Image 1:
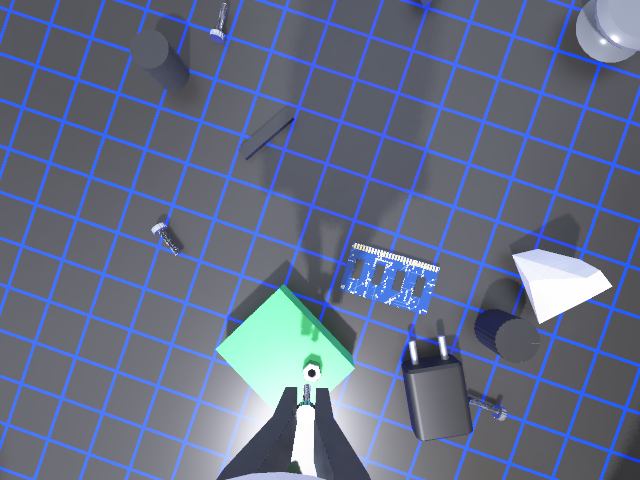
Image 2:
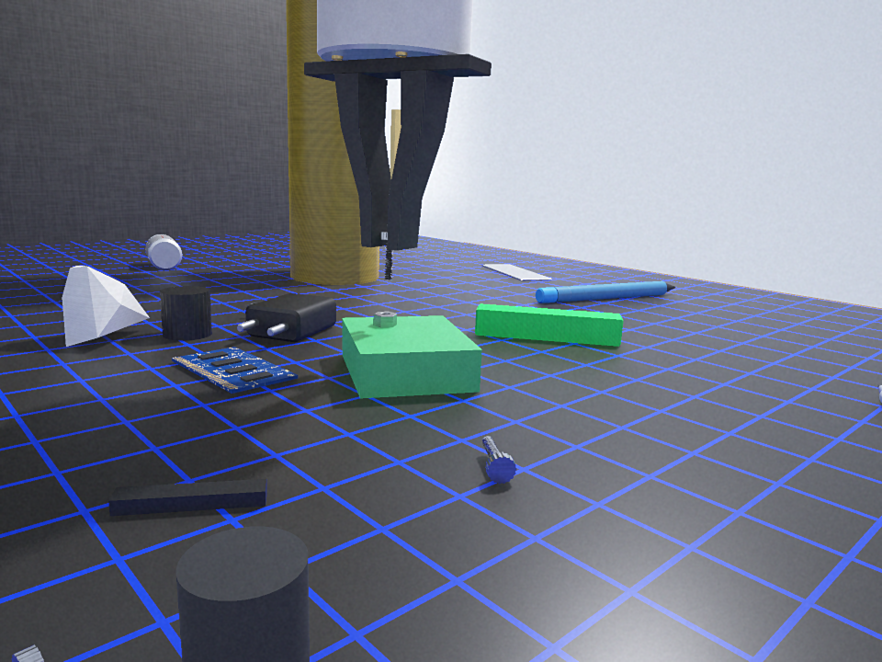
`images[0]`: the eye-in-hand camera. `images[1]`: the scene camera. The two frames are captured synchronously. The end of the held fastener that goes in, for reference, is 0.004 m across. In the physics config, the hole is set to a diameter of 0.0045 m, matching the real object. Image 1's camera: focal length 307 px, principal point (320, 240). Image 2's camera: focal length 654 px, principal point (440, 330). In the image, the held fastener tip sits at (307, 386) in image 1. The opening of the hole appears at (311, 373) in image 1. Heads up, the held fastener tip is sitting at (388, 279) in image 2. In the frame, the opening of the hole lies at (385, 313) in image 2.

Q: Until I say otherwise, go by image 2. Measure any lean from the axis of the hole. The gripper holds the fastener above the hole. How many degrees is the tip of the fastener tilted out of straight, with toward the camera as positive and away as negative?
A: +4.5°
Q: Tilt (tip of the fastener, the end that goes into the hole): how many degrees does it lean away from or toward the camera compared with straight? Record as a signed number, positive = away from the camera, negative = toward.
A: -4.5°
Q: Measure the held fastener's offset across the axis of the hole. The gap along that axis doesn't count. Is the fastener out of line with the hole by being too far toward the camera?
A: Yes
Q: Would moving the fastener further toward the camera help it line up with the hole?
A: No
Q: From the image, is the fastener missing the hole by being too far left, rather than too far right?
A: No
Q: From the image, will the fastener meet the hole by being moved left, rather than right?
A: Yes
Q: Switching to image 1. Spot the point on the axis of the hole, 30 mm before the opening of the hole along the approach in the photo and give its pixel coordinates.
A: (309, 400)
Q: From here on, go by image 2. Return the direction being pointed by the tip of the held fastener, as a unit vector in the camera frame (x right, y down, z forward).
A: [-0.05, 0.98, 0.17]
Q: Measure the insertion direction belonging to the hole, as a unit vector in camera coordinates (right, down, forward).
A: [-0.04, 0.97, 0.25]
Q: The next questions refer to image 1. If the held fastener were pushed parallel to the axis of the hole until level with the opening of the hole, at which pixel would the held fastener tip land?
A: (309, 372)
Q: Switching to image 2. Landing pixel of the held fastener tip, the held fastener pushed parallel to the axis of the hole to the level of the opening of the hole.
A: (387, 314)
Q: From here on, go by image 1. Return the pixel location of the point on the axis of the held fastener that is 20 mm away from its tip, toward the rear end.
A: (305, 410)
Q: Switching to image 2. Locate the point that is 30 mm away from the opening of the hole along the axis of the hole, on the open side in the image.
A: (386, 253)
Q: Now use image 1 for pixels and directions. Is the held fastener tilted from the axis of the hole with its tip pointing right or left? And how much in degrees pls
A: Left, 2.1 degrees
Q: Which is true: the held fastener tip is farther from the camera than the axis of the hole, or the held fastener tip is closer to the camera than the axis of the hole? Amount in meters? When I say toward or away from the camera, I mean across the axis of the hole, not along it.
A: 0.000 m
